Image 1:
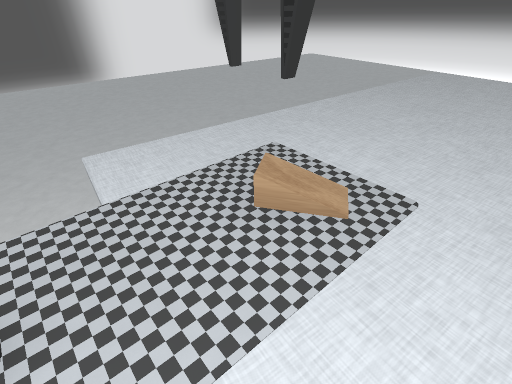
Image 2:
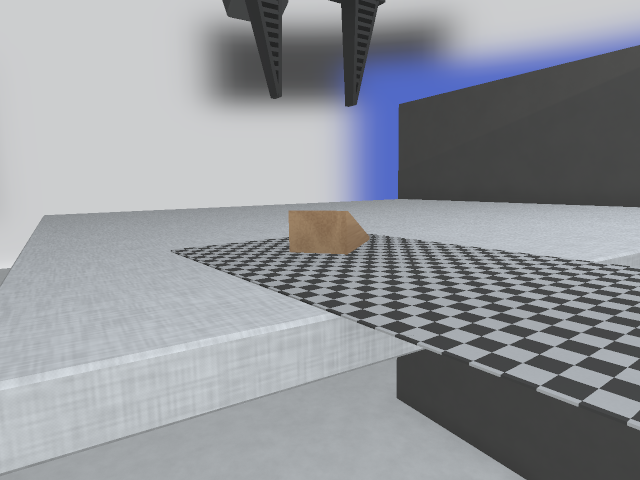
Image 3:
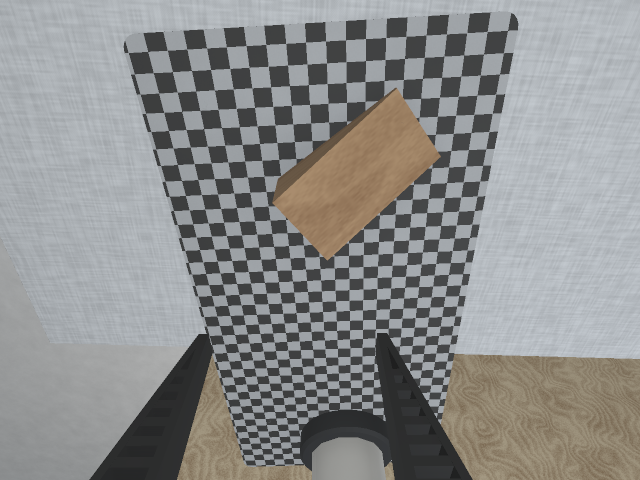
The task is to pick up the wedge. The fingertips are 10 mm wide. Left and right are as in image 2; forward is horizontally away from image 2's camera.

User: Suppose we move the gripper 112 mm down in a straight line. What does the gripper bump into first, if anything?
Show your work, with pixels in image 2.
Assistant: Path of the gripper's tip: (315, 101) to (318, 249)
Height above the table: 115 mm to 3 mm
After 90 mm, a finger hits the wedge at (353, 218).
Answer: The wedge
